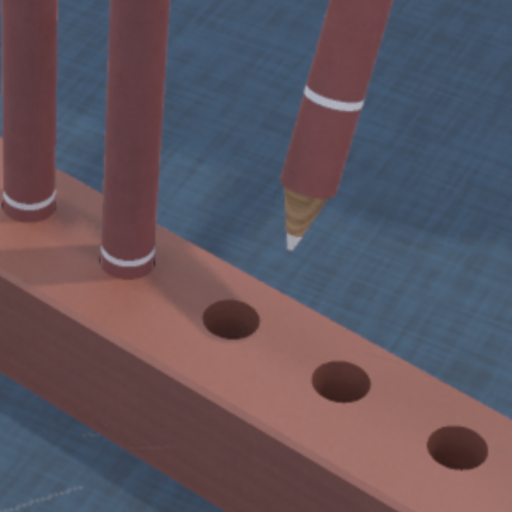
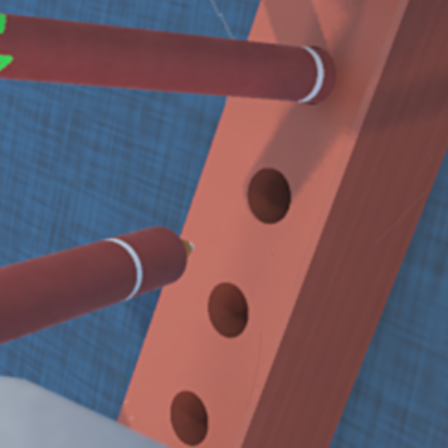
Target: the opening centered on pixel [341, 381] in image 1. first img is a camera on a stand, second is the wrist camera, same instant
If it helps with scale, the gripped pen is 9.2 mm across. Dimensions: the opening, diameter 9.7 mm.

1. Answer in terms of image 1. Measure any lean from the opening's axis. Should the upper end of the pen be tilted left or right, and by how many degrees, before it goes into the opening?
Left, 8 degrees
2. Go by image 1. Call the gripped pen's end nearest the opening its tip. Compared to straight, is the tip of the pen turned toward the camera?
Yes
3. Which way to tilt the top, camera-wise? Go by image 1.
Toward the camera.
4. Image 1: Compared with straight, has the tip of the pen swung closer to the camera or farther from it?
closer
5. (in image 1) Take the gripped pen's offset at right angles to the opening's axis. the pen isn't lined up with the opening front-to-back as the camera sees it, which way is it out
back, away from the camera
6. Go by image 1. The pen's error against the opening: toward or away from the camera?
Away
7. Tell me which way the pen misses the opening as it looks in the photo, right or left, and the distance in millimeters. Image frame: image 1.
Left, 11.1 millimeters
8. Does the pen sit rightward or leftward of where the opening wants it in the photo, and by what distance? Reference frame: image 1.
Leftward, 11.1 mm
